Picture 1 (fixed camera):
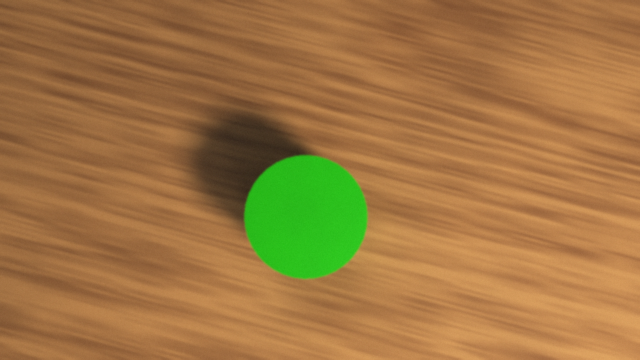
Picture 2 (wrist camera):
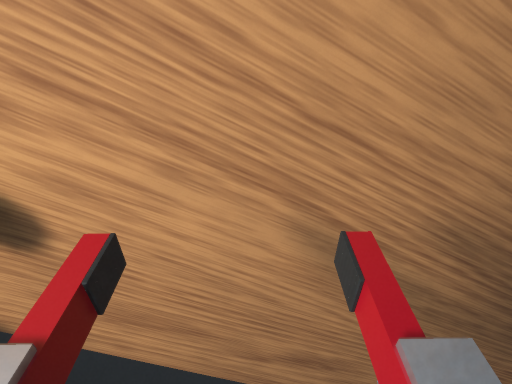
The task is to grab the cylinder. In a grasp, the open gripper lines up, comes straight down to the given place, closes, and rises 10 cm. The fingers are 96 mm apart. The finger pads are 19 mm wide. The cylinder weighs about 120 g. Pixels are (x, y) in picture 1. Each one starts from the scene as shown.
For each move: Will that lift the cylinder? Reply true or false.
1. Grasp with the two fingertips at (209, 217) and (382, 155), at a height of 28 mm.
true
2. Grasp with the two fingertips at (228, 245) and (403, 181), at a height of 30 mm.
true
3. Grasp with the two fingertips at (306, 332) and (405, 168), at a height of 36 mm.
false
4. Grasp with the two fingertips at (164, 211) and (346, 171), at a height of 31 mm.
false
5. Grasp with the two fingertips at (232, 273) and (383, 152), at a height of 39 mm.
true
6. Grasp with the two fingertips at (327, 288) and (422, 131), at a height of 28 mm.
false
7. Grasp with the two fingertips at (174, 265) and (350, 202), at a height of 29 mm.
false
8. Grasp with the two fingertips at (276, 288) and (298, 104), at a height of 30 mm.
true
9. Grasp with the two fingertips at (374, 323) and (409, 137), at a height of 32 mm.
false
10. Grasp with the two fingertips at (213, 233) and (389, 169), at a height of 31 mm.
true
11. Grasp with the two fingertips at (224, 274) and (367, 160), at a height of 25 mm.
true
